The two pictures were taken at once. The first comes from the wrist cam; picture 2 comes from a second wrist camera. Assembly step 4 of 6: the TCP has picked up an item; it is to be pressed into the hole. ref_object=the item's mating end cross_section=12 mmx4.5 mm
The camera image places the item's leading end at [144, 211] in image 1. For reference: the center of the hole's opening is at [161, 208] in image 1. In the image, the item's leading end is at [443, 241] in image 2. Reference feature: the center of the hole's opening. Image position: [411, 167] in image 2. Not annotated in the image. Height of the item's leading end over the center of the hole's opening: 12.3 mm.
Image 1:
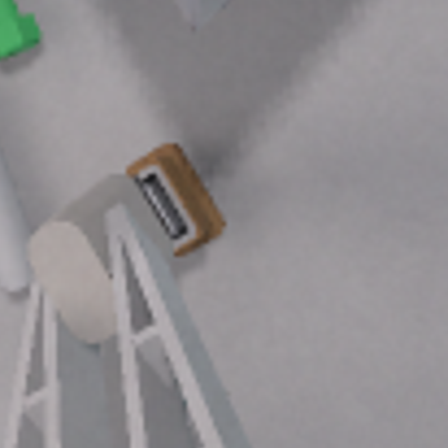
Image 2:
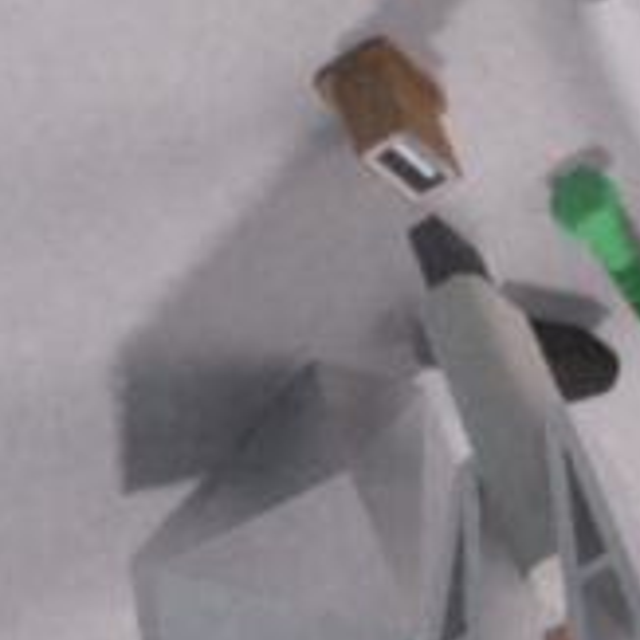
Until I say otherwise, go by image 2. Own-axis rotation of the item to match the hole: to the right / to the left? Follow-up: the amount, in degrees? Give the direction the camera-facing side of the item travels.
0°
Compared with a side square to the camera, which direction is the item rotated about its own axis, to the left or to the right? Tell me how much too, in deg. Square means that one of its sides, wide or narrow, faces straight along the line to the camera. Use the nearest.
Left, 18°
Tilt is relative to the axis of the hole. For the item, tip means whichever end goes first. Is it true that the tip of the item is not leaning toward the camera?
Yes
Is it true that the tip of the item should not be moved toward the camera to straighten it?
No
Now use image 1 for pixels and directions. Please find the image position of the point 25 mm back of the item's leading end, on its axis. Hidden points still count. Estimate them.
[115, 241]
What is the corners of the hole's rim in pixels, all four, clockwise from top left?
[132, 184], [154, 171], [190, 231], [168, 245]
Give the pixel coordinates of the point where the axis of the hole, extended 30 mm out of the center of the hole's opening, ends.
[126, 230]
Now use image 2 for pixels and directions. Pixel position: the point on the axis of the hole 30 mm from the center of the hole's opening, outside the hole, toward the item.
[484, 350]
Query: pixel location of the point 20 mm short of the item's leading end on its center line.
[492, 363]
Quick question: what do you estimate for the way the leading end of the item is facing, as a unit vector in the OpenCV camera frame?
[-0.28, -0.64, 0.72]
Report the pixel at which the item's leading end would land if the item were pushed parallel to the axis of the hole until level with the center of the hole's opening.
[415, 171]
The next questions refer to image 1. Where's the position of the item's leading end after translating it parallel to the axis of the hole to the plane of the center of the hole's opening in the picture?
[158, 202]
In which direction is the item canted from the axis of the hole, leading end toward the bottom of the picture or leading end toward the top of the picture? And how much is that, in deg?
Up, 4°
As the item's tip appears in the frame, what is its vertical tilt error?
Tip tilted up
